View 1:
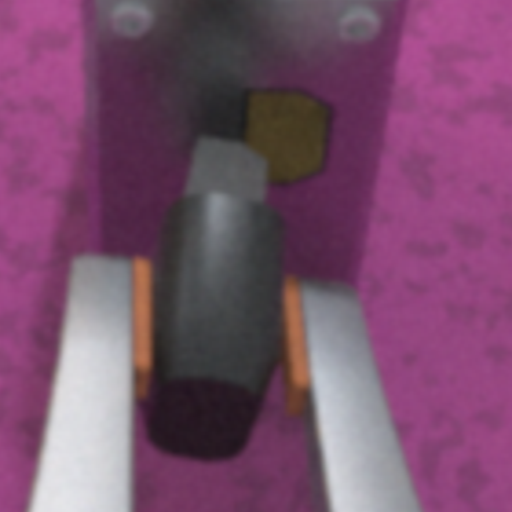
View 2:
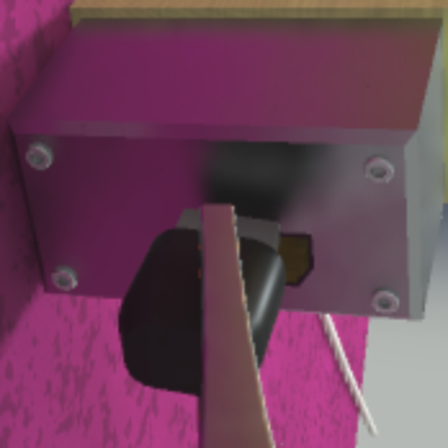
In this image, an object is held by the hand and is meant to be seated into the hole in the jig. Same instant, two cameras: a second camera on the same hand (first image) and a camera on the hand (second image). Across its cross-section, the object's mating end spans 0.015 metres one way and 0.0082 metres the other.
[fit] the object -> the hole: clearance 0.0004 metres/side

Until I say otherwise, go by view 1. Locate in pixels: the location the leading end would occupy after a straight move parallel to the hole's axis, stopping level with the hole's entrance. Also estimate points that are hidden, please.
[223, 153]
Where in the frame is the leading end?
[223, 183]
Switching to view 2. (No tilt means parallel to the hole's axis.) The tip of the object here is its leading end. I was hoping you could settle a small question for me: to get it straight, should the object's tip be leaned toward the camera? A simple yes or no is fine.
Yes
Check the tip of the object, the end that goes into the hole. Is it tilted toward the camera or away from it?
Away from it
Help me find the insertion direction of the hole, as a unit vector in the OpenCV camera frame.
[0.28, -0.54, 0.80]
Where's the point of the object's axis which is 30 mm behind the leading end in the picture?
[184, 350]
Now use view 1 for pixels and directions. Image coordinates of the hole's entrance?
[285, 138]
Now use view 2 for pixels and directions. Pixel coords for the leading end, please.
[231, 236]
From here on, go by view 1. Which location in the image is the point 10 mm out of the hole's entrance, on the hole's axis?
[287, 205]
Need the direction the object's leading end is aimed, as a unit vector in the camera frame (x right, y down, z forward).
[0.10, -0.74, 0.67]
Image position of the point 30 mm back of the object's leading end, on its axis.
[204, 399]
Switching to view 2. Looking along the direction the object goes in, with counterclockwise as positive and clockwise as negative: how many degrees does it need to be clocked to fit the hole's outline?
8°
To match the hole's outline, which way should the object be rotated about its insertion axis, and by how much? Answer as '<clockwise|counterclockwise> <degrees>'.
counterclockwise 8
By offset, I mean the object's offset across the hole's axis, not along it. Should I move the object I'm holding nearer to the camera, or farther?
I should move it farther.
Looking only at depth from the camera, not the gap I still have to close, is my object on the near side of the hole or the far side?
It's on the near side.
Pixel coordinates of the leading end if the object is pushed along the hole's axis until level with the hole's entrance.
[238, 220]
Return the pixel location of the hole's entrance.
[260, 258]
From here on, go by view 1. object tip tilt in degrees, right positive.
4
